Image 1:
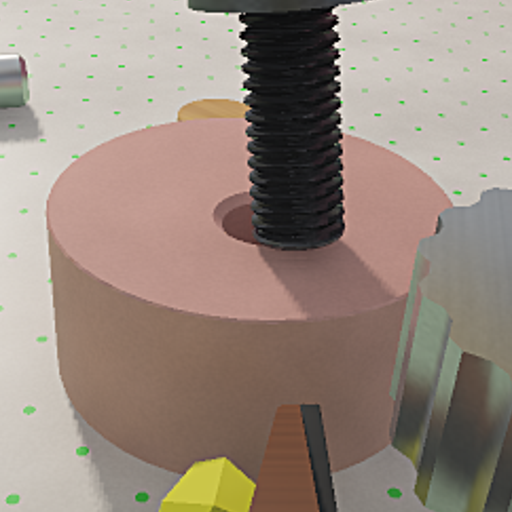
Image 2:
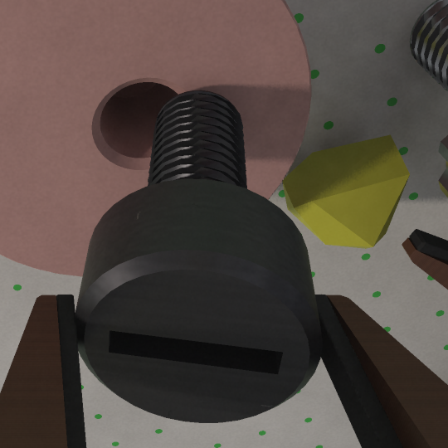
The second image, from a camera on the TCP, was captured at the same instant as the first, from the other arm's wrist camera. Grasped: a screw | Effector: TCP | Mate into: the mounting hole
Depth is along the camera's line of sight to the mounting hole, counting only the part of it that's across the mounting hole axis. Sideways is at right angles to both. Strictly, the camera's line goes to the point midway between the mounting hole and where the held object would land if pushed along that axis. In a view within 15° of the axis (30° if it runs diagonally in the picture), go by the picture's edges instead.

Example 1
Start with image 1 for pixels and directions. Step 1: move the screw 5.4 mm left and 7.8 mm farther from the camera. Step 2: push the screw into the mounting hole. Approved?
No. Swing the screw's tail end 8 deg right and 9 deg closer to the camera, pivoting on its leading end. Then make that move, and slide it straight in.
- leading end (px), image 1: [298, 234]
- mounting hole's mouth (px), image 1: [268, 216]
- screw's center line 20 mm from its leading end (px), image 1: [293, 118]
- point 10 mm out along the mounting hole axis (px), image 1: [272, 166]
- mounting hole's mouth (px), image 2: [144, 125]
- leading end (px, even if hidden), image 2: [197, 125]
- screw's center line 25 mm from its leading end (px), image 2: [196, 208]
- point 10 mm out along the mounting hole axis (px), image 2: [152, 153]
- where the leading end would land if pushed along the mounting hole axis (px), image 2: [196, 121]
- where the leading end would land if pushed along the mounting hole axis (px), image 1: [297, 242]
